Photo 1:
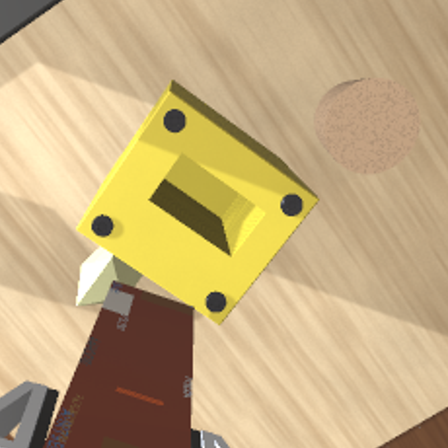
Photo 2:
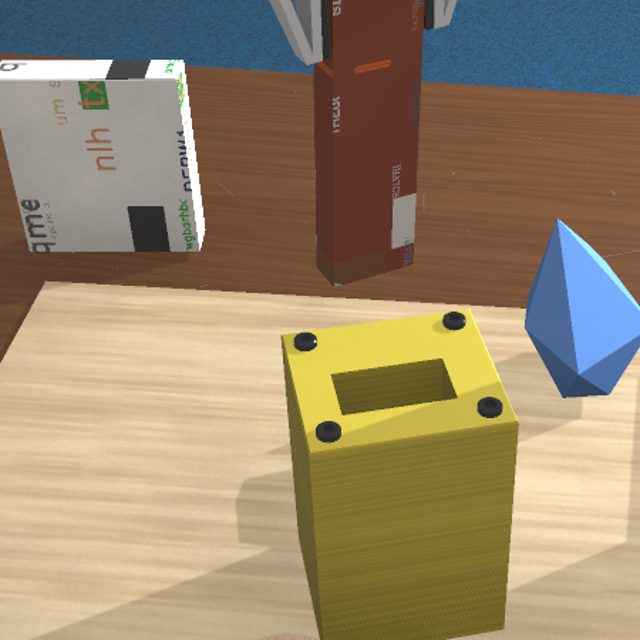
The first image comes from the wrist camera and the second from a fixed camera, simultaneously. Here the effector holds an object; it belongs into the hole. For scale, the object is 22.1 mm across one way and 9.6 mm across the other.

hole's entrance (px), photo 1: [207, 206]
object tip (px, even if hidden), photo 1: [148, 309]
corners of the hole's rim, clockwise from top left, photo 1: [181, 152], [266, 212], [231, 257], [148, 200]
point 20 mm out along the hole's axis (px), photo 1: [210, 224]
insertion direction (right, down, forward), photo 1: [0.03, -0.32, 0.95]
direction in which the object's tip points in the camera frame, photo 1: [0.06, -0.30, 0.95]
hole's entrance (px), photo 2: [393, 386]
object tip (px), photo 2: [364, 267]
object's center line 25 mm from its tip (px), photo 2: [366, 179]
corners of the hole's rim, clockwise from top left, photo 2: [330, 374], [442, 358], [457, 398], [341, 415]
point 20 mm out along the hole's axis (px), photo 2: [392, 319]
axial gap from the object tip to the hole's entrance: 15.3 mm
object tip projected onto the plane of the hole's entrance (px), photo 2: [366, 316]
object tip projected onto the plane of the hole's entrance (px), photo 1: [150, 289]
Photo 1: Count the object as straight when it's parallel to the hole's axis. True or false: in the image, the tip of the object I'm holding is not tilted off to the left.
True
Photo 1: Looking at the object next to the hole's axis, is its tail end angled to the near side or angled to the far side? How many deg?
1 degree to the near side
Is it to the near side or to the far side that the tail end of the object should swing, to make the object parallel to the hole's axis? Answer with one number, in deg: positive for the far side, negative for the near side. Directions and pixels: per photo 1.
1
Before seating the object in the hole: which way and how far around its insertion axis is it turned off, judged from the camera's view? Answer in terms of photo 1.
counterclockwise 17°
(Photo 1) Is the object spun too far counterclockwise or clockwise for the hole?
Counterclockwise
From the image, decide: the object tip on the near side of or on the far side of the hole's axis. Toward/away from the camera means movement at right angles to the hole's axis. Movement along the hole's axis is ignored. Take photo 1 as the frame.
far side
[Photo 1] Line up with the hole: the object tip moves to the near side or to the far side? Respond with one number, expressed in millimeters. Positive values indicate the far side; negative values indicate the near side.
-23.9
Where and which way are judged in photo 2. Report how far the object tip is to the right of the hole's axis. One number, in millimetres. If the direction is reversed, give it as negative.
-6.3
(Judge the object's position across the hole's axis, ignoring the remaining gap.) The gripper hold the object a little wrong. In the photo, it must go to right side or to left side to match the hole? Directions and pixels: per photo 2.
Right side
